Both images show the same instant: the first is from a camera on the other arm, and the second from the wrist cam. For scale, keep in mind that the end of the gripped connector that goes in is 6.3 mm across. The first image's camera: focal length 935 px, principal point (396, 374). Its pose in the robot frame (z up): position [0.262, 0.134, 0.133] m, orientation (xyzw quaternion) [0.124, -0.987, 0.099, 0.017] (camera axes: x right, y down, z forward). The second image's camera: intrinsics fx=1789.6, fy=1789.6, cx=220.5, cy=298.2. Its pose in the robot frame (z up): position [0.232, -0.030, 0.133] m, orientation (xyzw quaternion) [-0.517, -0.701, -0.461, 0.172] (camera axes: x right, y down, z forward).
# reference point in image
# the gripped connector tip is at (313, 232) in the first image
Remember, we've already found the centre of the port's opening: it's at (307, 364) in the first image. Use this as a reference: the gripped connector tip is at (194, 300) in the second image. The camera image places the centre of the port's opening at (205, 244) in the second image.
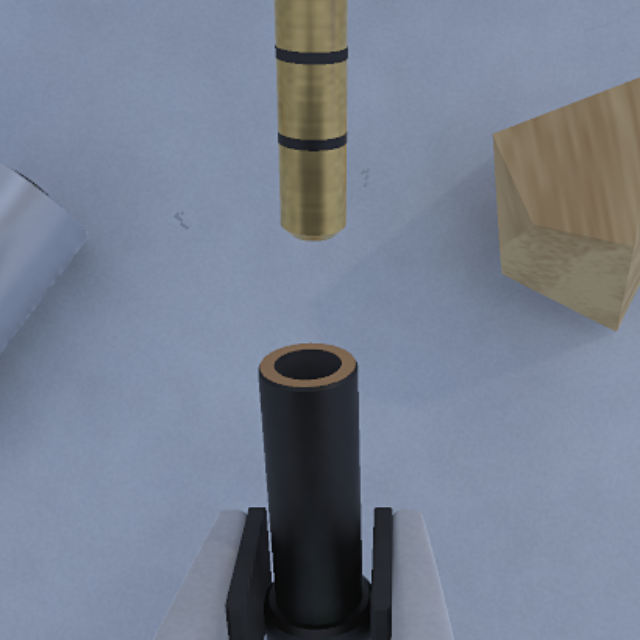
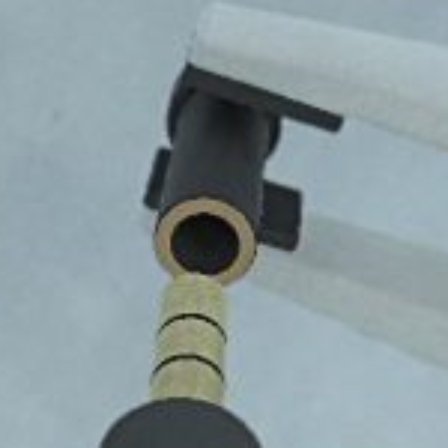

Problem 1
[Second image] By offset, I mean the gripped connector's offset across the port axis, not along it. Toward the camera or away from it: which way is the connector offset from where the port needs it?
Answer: Toward
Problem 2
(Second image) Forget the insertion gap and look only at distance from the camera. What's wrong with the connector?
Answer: Too close to the camera.
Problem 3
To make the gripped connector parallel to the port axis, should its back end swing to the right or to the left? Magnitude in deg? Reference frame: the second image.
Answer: left, 2.0 deg
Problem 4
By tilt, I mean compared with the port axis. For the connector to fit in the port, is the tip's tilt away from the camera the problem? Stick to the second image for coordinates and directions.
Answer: Yes
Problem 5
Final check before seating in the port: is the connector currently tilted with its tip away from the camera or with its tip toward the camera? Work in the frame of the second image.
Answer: It is tilted with its tip 1.6° away from the camera.
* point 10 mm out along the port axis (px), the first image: (303, 274)
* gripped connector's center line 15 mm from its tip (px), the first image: (311, 74)
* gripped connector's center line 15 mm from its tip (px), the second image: (188, 378)
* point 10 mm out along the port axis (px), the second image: (197, 290)
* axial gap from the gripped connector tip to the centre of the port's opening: 14 mm
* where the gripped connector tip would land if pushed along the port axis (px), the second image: (205, 233)
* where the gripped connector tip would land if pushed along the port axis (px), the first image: (319, 362)
